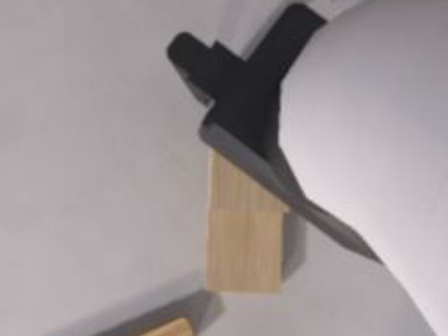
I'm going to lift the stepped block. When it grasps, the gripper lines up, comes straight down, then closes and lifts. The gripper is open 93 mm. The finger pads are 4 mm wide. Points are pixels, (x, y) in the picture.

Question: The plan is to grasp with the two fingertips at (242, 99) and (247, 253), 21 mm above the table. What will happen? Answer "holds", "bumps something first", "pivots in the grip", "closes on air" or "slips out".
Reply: holds
